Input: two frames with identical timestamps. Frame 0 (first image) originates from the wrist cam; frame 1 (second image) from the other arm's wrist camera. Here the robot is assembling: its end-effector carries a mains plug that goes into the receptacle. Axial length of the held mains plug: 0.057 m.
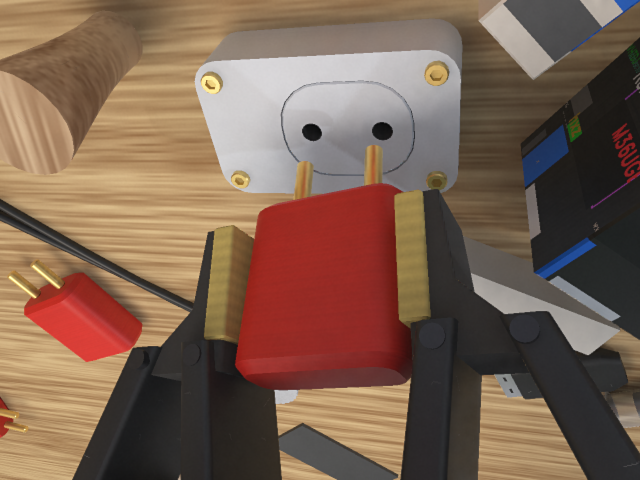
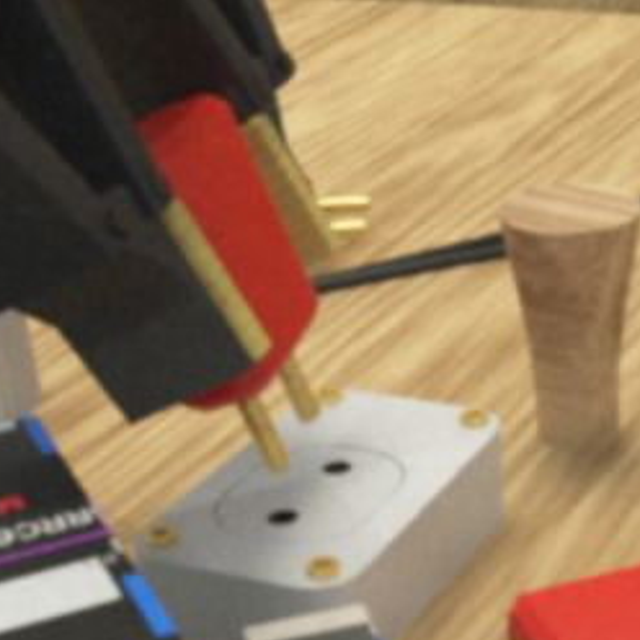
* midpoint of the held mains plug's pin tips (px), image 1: (338, 157)
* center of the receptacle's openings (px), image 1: (346, 131)
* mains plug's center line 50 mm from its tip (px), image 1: (325, 346)
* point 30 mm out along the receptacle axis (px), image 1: (323, 202)
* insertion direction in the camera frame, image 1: [0.21, -0.67, 0.71]
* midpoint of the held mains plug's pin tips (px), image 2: (296, 443)
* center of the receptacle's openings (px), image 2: (310, 491)
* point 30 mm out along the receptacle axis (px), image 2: (290, 332)
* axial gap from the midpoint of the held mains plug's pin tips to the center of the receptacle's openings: 8.9 mm
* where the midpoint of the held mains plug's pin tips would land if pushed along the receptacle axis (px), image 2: (302, 488)
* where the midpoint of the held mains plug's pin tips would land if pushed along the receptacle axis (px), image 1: (344, 138)
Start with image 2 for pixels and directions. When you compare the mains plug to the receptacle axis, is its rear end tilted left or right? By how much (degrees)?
left, 18°
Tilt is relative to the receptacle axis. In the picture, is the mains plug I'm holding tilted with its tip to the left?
No
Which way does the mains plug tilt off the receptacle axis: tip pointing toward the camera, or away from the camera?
toward
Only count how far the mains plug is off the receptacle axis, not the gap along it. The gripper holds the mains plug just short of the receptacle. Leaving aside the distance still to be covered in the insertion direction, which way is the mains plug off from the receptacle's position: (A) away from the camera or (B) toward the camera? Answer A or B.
A
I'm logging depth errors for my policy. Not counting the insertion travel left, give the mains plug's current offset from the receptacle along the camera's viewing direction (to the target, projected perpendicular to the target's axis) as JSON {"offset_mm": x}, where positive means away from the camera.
{"offset_mm": 1.7}
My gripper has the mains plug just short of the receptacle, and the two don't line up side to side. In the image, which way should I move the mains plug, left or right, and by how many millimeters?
Right, 1.3 mm
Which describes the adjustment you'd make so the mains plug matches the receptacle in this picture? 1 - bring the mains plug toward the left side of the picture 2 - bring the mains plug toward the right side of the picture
2
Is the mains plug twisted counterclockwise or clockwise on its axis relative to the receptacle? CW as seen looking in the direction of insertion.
counterclockwise
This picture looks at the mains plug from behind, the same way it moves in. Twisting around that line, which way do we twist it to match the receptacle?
Clockwise.
